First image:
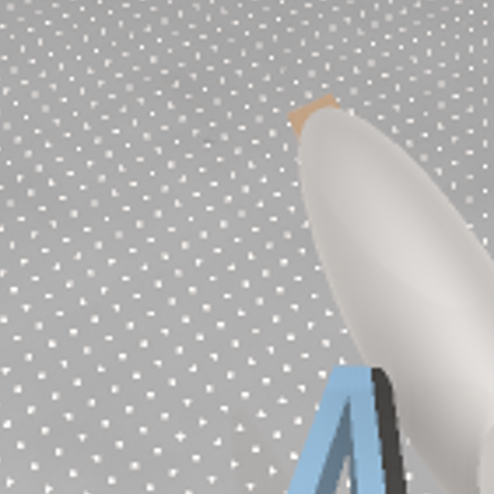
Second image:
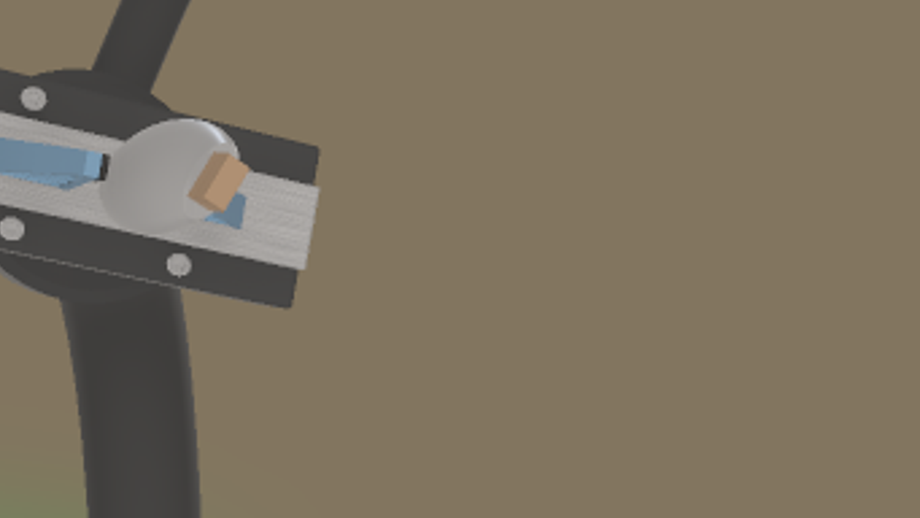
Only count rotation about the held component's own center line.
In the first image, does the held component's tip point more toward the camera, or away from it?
away

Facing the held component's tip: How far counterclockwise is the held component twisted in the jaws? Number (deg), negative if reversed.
-21
